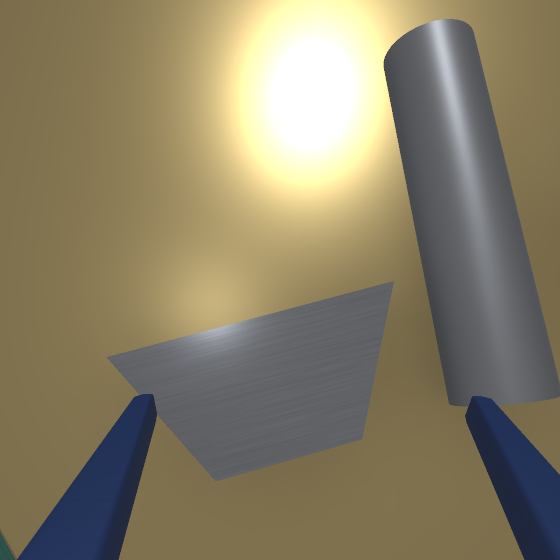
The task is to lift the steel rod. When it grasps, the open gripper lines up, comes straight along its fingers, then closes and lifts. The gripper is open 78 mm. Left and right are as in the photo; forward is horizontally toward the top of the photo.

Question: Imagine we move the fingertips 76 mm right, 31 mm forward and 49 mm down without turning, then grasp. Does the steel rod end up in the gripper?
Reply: No
